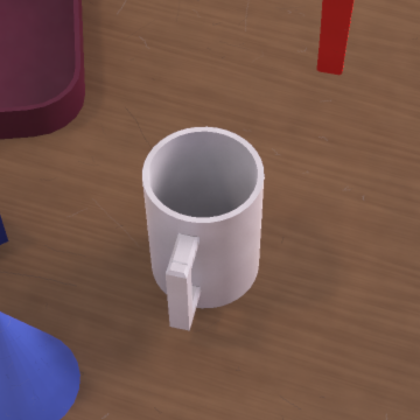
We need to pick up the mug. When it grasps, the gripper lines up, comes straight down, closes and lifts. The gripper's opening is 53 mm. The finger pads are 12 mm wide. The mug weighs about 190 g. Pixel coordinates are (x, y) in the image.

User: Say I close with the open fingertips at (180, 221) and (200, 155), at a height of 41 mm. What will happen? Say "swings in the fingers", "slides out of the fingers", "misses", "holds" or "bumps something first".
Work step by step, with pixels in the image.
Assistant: Way in: clear.
The fingers overlap it by 51 mm from their tips.
Width at the pads: 11 mm
Once gripped, the pads press on it head-on.
Weight: about 190 g
Center of mass: (201, 234), 38 mm horizontally from the middle of where it's gripped
The pads can hold that.
Answer: holds
